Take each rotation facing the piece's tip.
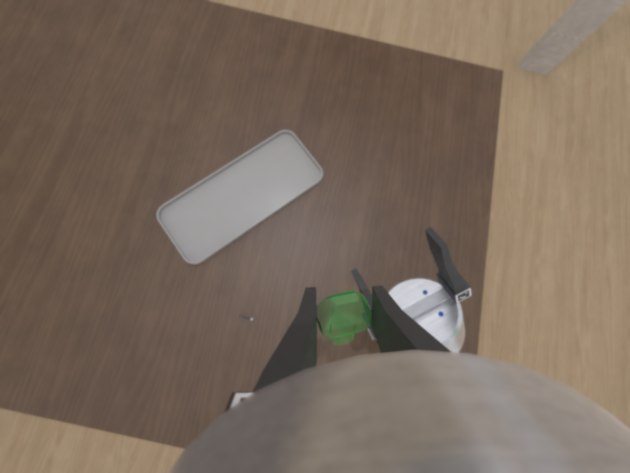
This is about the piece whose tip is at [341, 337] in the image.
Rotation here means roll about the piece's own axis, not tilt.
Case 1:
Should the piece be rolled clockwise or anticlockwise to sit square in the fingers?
Anticlockwise

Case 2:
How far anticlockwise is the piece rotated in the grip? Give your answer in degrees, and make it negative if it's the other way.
-14.4

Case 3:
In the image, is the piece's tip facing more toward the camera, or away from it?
Away
